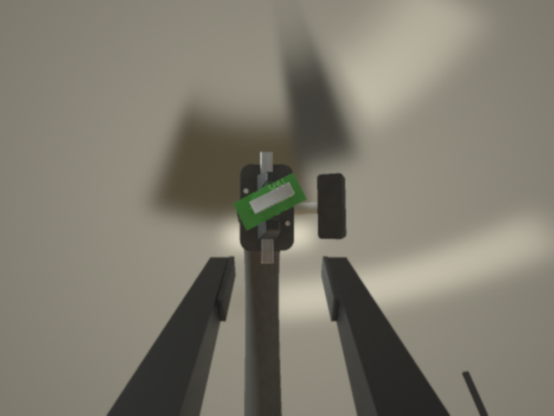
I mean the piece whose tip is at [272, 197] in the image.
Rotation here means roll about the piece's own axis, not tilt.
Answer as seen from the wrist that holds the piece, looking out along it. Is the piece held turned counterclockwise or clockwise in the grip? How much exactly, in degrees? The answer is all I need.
Clockwise, 27°
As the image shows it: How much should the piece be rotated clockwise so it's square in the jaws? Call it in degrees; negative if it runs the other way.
27
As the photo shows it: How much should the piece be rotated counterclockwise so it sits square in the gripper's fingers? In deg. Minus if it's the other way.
-27
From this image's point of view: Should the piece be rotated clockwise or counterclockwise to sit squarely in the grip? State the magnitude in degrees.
Clockwise, 27°
